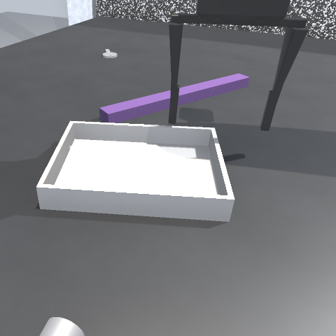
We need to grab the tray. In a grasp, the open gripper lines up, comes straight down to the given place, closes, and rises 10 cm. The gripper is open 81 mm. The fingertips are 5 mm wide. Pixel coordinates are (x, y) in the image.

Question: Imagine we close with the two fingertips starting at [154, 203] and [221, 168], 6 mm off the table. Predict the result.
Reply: A finger hits the tray on the way in.
